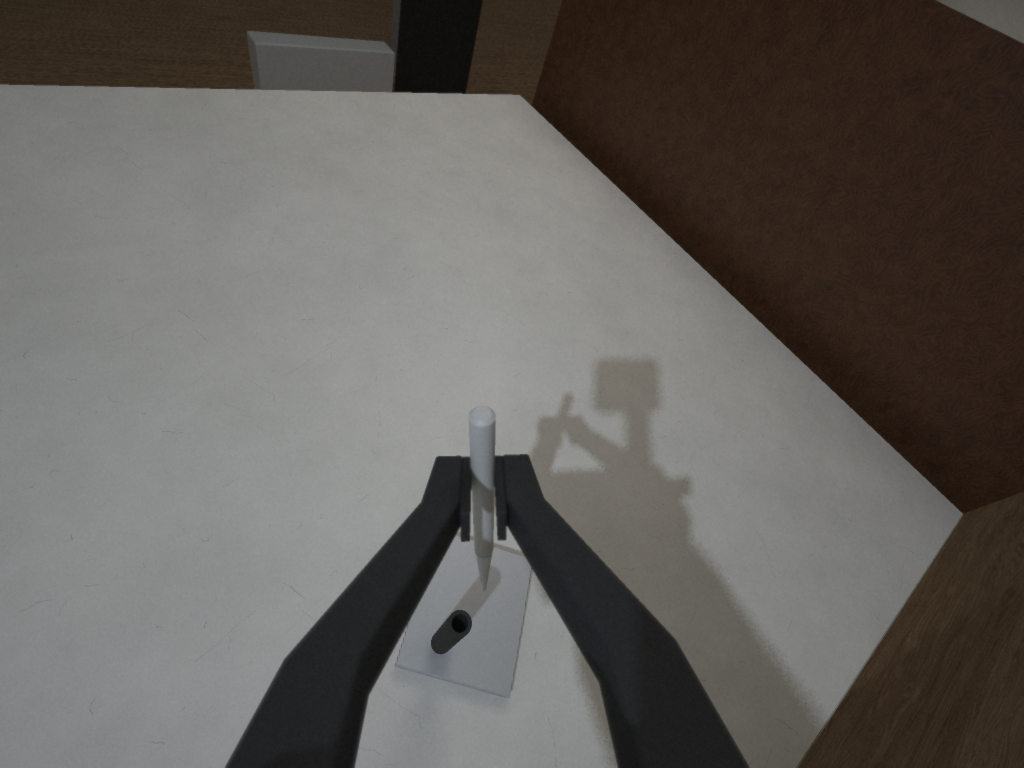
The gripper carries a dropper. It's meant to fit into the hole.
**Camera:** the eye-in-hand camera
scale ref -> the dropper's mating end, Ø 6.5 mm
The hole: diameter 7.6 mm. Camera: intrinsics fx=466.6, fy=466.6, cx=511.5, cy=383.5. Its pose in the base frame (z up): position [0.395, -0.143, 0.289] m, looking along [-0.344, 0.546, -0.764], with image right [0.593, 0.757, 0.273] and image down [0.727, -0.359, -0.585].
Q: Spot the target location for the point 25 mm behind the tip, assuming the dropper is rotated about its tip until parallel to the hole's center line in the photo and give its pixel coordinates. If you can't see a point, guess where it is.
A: [499, 573]
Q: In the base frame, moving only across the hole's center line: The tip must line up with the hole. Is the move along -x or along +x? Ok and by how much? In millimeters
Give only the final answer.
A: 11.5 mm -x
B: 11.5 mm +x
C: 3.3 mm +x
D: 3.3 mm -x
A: C
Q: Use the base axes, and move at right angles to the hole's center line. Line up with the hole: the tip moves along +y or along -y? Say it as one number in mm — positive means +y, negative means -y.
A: -7.4
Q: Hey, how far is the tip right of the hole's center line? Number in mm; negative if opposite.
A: 3.8
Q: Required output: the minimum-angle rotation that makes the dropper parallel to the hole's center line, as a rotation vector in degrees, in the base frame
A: [-6, 15, 0]
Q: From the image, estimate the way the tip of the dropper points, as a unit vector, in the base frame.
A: [0.25, 0.10, -0.96]
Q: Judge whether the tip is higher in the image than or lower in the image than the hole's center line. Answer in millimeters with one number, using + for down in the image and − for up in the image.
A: -7.2
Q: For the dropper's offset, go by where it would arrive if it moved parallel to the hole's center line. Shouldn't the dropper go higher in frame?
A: No
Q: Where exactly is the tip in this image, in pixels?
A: [484, 589]
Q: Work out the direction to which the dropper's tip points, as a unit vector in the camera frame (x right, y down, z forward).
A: [-0.04, 0.71, 0.71]
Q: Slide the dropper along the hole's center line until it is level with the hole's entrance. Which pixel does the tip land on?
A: [468, 606]
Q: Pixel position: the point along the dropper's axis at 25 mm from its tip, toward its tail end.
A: [484, 563]
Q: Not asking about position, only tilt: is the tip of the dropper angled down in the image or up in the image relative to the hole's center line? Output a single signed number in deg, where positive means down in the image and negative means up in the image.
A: 7.7
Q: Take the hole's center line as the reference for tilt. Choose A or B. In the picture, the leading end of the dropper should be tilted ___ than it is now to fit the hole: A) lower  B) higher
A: B
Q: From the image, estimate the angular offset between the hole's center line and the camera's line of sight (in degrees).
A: 14.3
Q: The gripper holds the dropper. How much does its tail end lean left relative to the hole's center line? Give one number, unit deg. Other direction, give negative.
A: 13.6
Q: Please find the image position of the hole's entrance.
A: [459, 623]
